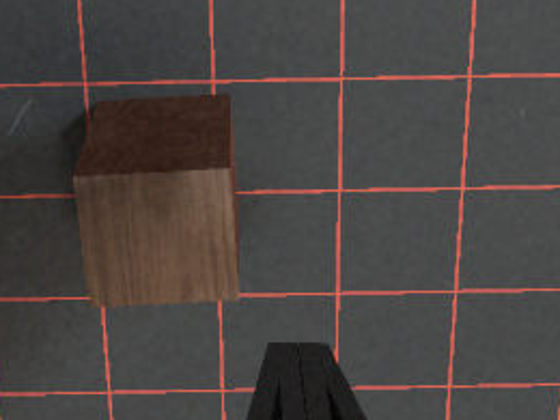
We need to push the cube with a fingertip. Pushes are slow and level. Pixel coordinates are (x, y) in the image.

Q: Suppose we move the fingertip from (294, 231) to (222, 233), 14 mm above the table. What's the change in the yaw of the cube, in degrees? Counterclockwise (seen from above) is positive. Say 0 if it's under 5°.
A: -20
